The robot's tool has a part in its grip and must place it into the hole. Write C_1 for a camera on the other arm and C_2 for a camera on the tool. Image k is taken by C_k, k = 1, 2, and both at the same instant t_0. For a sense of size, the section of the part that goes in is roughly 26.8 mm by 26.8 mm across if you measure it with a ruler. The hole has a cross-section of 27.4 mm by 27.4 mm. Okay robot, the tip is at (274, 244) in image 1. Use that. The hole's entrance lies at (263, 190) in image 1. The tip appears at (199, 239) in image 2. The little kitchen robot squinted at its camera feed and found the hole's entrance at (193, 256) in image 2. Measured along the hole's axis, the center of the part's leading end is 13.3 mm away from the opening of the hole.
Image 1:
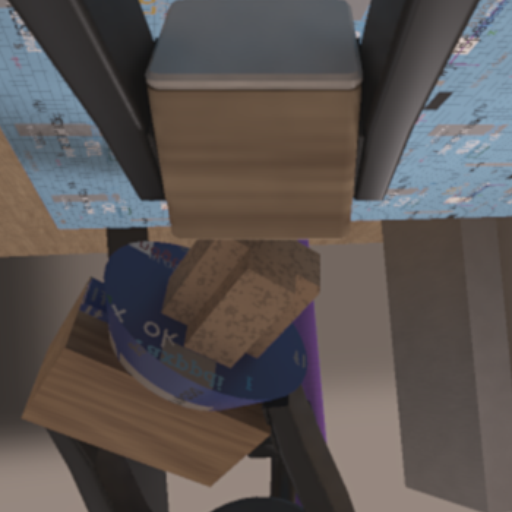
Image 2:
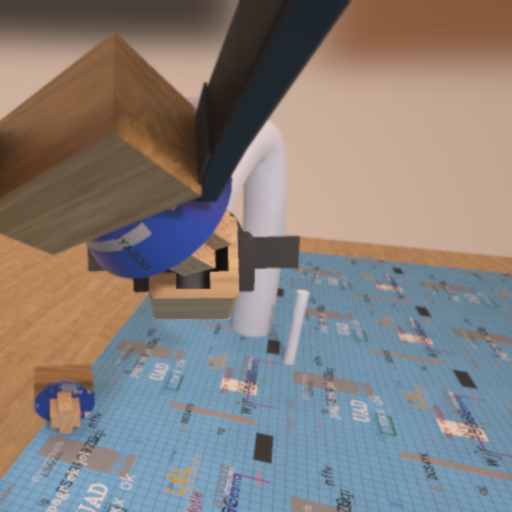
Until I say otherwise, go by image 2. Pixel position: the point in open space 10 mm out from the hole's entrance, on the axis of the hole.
(193, 245)
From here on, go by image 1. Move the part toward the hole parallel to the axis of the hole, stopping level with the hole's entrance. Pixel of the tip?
(273, 192)
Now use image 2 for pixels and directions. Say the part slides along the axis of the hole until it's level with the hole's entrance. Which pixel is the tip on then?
(198, 254)
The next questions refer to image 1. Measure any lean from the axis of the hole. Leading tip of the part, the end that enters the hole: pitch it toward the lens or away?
Away
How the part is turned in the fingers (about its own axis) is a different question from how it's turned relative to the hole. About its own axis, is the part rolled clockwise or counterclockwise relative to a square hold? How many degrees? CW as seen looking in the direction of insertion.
0°
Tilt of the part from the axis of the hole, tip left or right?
Right
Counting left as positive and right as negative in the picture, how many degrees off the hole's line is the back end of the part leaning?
34°
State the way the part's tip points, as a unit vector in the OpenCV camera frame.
[0.56, -0.55, -0.62]
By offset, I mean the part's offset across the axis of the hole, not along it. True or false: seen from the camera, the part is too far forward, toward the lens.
True
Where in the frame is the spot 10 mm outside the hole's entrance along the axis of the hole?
(264, 229)
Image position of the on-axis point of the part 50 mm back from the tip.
(174, 365)
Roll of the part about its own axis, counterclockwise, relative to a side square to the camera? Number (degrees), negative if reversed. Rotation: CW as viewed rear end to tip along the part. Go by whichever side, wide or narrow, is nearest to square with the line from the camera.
-21
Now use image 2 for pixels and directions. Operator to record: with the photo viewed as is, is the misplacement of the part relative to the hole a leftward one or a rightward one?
Rightward
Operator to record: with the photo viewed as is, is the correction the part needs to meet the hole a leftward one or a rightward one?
Leftward
